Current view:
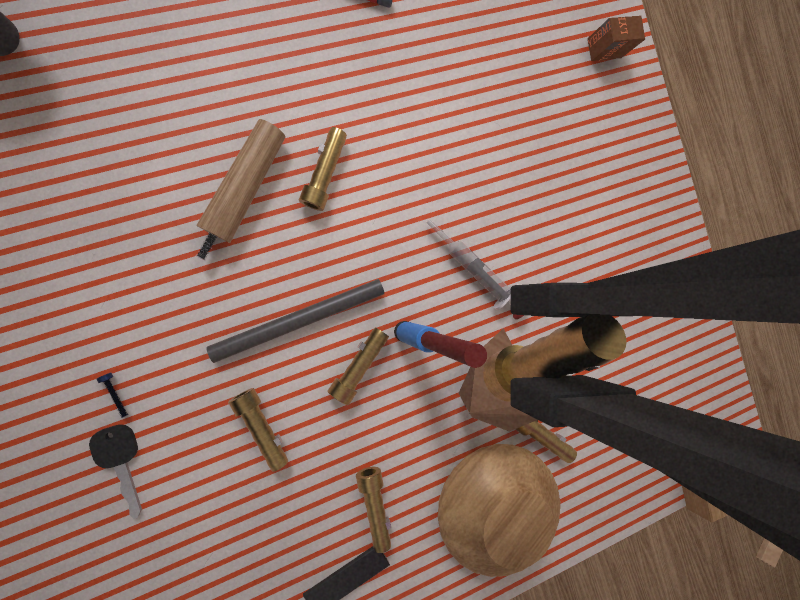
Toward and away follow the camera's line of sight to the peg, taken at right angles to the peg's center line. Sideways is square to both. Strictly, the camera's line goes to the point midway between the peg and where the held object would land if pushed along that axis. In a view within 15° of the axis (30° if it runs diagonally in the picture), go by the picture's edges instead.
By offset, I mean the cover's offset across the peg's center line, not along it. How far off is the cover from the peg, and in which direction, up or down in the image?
3.1 mm down

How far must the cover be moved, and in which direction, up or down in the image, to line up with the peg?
3.1 mm up

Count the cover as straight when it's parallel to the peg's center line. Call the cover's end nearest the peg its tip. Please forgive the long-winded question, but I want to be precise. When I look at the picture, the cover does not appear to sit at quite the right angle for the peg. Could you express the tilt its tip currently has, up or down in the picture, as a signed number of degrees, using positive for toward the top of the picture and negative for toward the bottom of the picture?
-19°

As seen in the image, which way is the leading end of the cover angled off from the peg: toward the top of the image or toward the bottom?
bottom

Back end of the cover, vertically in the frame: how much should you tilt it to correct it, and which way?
19°, down

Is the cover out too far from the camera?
Yes
